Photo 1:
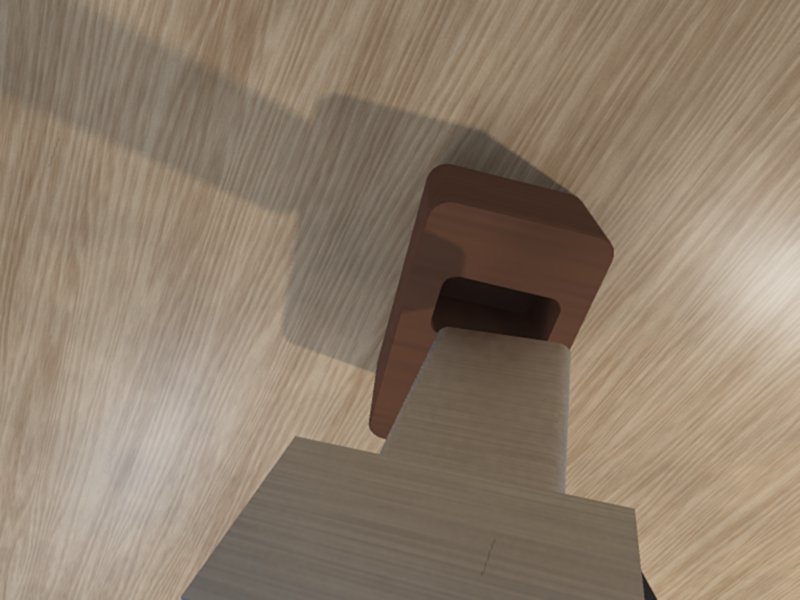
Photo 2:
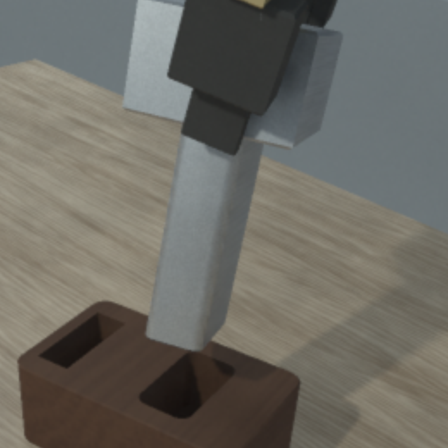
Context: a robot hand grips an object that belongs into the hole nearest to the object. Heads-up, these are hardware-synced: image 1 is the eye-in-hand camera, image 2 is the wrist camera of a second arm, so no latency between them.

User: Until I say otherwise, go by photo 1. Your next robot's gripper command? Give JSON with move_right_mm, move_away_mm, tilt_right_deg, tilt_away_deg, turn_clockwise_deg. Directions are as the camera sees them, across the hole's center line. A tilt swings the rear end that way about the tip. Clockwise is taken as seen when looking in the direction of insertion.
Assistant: {"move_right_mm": 1.1, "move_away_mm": -2.0, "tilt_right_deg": 13, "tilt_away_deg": 7, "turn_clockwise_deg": 14}
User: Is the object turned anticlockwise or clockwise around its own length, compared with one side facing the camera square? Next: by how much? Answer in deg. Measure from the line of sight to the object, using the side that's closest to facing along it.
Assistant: anticlockwise, 7°
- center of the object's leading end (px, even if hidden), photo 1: (500, 364)
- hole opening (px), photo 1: (494, 316)
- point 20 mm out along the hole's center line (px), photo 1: (501, 349)
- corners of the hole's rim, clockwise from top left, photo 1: (445, 273), (565, 301), (540, 357), (427, 331)
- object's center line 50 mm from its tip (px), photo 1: (471, 477)
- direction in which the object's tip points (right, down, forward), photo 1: [0.29, -0.42, 0.86]
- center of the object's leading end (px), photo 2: (186, 329)
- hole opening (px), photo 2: (188, 383)
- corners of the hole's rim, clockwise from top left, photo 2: (133, 399), (190, 348), (239, 368), (185, 422)
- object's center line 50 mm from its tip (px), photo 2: (211, 201)
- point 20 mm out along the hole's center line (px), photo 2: (190, 342)
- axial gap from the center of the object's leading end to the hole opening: 25.2 mm
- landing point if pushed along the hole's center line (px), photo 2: (183, 381)
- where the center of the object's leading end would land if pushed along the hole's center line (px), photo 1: (492, 322)
